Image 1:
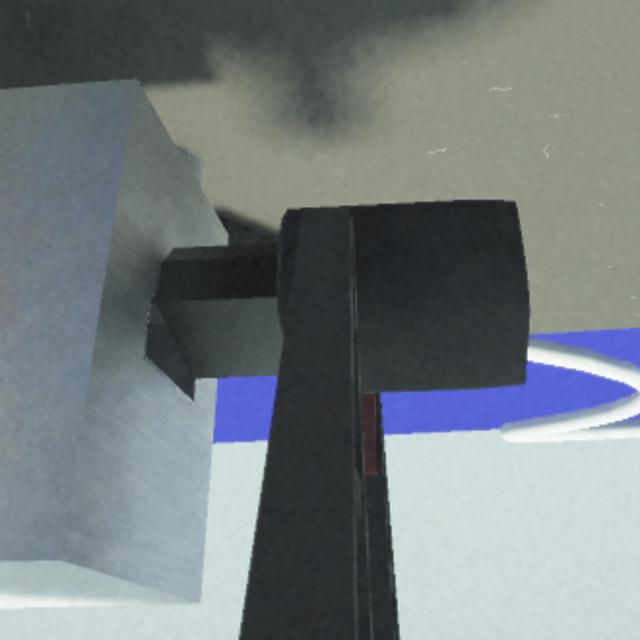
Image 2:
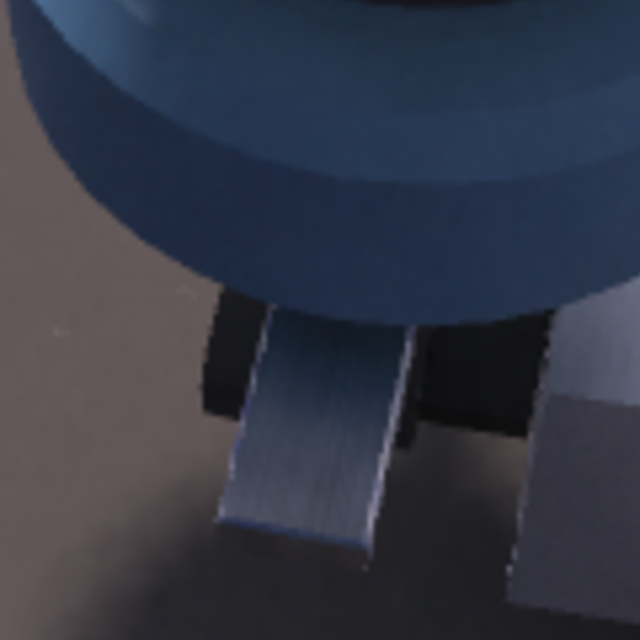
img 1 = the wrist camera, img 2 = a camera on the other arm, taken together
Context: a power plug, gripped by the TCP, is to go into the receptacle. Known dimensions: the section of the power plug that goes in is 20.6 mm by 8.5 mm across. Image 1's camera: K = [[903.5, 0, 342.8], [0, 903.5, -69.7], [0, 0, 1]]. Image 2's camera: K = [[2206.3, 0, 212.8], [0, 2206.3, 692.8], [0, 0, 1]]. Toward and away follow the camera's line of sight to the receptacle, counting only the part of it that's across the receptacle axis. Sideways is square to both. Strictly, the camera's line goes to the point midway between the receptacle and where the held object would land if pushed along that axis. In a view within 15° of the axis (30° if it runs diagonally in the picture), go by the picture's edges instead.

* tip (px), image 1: (179, 309)
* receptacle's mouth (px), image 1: (174, 341)
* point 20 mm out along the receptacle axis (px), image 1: (335, 333)
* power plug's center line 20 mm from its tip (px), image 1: (338, 302)
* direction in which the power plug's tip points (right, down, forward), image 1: [-0.99, 0.07, 0.08]
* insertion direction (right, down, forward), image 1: [-0.99, 0.09, 0.09]
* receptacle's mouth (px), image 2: (548, 346)
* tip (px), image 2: (541, 366)
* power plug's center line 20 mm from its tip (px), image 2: (389, 341)
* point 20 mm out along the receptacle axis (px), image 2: (393, 323)
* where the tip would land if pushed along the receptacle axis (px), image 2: (544, 367)
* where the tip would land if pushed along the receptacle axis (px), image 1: (176, 309)

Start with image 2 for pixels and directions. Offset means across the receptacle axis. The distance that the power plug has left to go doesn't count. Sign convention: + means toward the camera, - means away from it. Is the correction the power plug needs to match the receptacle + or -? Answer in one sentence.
The correction is +.

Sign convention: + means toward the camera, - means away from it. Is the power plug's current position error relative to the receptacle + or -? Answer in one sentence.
The error is -.

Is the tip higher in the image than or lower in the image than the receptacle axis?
lower

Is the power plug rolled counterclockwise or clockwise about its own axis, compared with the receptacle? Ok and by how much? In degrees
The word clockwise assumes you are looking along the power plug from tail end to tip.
9 deg clockwise

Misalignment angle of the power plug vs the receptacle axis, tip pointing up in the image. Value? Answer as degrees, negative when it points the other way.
-1

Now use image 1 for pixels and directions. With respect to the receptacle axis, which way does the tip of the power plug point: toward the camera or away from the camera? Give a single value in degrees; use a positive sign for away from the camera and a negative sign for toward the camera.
-1
